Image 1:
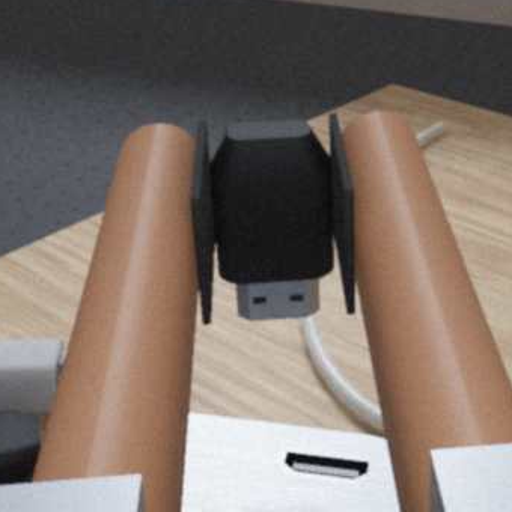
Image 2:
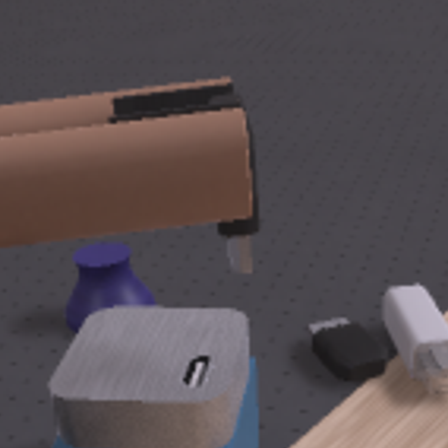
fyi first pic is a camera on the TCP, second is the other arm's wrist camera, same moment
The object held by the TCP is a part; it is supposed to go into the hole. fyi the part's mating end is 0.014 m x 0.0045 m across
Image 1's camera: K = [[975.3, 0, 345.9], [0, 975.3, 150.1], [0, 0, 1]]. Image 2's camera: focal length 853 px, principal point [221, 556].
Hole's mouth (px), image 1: [325, 466]
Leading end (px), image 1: [279, 312]
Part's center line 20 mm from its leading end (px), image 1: [273, 210]
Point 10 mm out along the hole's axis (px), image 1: [327, 418]
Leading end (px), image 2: [240, 263]
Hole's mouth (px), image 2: [196, 371]
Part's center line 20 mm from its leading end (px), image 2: [232, 172]
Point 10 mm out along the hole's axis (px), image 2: [192, 333]
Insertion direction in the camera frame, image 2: [0.06, 0.75, 0.66]
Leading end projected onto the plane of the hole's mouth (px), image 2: [244, 350]
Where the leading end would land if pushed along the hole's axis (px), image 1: [276, 418]
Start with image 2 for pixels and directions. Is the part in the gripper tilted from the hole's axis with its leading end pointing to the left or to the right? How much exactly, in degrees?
1.8° right
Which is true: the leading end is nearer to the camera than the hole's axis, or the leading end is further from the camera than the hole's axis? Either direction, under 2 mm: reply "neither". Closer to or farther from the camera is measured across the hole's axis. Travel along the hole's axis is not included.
Further
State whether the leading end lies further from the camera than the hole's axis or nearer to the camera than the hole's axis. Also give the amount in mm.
8.3 mm further
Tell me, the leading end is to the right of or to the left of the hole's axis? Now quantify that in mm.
12.4 mm right
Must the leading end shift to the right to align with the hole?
No
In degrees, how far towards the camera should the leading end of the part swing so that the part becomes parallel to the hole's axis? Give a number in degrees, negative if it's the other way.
-3.7
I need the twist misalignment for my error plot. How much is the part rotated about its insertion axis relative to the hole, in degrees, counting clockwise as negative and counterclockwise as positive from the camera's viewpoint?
13.1°
